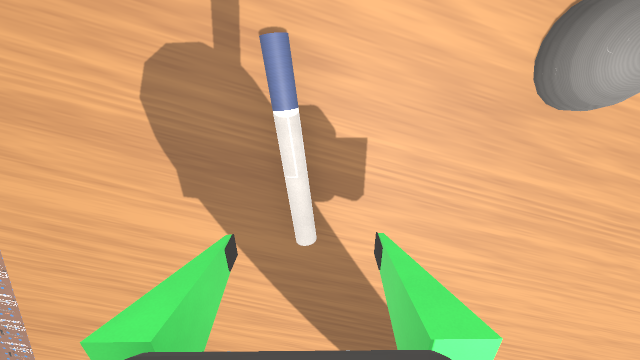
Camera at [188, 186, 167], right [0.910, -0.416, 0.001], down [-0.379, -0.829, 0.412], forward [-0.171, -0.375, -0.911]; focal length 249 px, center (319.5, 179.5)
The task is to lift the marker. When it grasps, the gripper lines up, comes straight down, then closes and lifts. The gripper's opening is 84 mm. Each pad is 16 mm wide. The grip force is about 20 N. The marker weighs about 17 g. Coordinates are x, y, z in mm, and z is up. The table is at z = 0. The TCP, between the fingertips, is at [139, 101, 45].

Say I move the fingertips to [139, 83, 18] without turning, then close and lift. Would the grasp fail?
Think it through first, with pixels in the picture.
Open fingertips: [260, 238] and [374, 237]
Their height above the table: 18 mm
Way in: clear.
Between the pads: nothing. They close 2 mm short of it.
Answer: Yes
